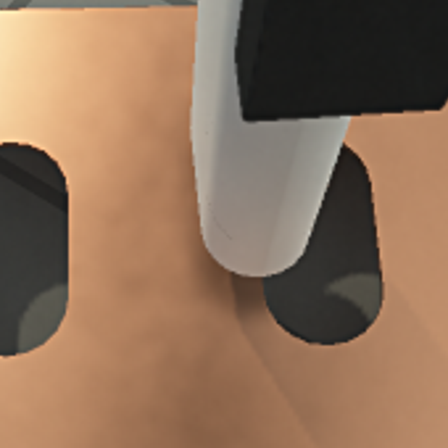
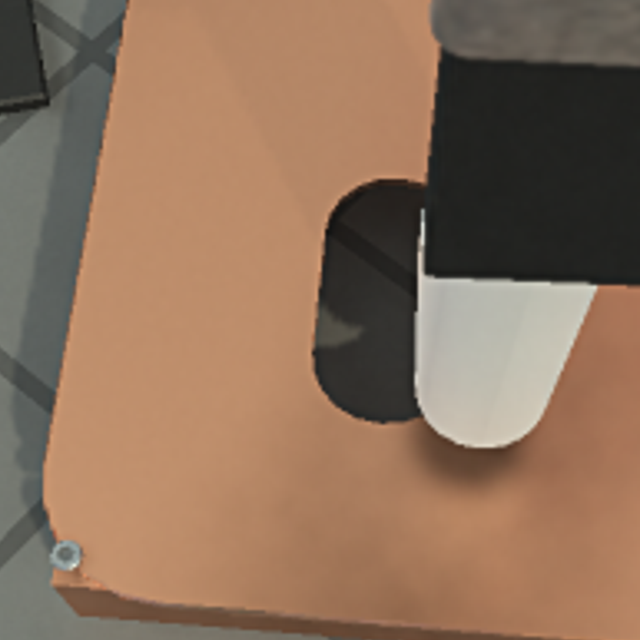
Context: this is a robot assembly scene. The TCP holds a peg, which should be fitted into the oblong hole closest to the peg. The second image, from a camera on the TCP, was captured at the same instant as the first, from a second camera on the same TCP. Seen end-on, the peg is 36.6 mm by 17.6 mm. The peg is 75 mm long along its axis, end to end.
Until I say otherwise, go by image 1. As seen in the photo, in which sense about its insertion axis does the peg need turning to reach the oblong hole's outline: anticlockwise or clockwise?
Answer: clockwise

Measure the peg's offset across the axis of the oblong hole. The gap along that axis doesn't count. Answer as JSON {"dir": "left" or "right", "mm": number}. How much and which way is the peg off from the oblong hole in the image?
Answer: {"dir": "left", "mm": 14.3}

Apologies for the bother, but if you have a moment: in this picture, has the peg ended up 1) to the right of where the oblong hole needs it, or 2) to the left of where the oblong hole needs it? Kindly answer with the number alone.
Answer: 2

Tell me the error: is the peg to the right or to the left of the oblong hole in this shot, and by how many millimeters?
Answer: To the left, 14.3 millimeters

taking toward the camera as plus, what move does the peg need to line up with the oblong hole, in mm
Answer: +2.7 mm

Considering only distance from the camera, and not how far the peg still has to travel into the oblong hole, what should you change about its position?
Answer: Move it closer to the camera

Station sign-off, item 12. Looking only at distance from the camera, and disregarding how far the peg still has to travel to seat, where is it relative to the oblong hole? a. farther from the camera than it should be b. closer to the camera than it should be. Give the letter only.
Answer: a

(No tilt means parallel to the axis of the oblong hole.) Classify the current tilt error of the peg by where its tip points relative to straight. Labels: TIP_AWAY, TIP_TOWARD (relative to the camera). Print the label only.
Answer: TIP_TOWARD

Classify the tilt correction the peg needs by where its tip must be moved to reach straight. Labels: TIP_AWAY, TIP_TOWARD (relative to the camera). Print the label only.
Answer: TIP_AWAY

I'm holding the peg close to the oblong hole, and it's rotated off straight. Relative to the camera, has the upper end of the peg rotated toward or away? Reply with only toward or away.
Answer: away
